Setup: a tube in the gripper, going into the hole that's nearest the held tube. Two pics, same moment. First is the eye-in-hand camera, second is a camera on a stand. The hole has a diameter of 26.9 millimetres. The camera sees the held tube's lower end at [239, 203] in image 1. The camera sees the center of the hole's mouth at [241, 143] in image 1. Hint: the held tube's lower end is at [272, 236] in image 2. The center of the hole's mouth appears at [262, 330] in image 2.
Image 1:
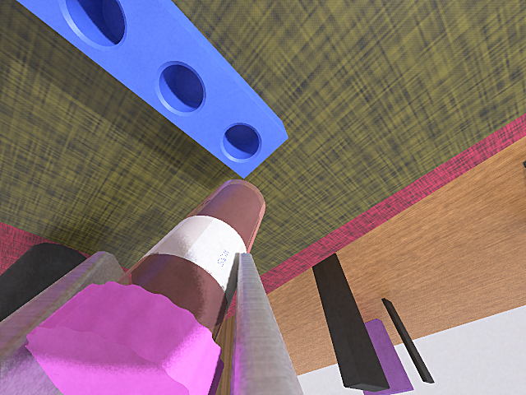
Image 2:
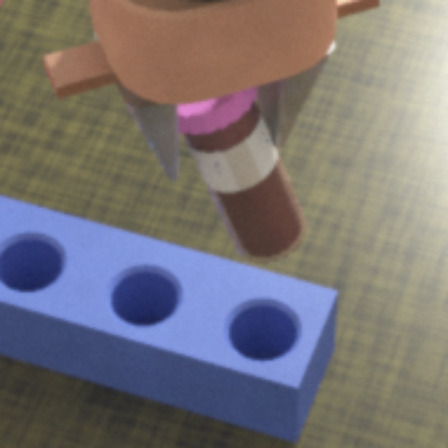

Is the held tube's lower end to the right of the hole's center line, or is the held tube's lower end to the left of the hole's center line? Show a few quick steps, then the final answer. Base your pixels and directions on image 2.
Tip at [272, 236], hole at [262, 330]
Gap along the axis ≈ 62.8 mm
Pushed straight in, it lands at [272, 338]
Its miss has a component of 10.1 px right
Scale that way ≈ 2.57 px/mm
Offset = 10.1 / 2.57 = 3.9 mm
Answer: right
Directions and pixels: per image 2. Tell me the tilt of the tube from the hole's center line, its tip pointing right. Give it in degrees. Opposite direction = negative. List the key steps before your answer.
Tip at [272, 236]
50 mm back along its center line: [226, 134]
If it were straight, that would be at [272, 141]
The difference has a component of 45.5 px left
At about 3.03 px/mm, that's 45.5 / 3.03 = 15.0 mm
Its rear end leans asin(15.0 / 50) = 17° that way, so its tip points right
Answer: 17
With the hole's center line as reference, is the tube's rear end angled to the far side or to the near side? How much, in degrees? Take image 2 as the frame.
7° to the far side
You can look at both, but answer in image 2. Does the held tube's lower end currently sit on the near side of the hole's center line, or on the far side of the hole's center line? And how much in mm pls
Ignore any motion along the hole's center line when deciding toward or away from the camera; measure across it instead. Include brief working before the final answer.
Image 2: tip at [272, 236], hole at [262, 330]
Image 1: tip at [239, 203], hole at [241, 143]
Let g be the gap along the axis, d the offset away from image 2's camera, and s the offset to the right in image 2
s ≈ 3.9 mm
In image 2 it looks 32.9 mm out along the axis: 0.58 g + 0.82 d = 32.9
In image 1 it looks 28.8 mm out along the axis: 0.39 g - 0.89 d + 0.25 s = 28.8
Solving: g = 62.3 mm, d = -4.0 mm
Answer: 4.0 mm to the near side
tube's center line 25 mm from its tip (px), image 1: [221, 231]
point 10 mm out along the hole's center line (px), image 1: [240, 149]
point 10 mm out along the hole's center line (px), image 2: [262, 315]
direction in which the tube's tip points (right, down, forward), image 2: [0.30, 0.58, 0.76]
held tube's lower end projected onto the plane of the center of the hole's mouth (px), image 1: [243, 150]
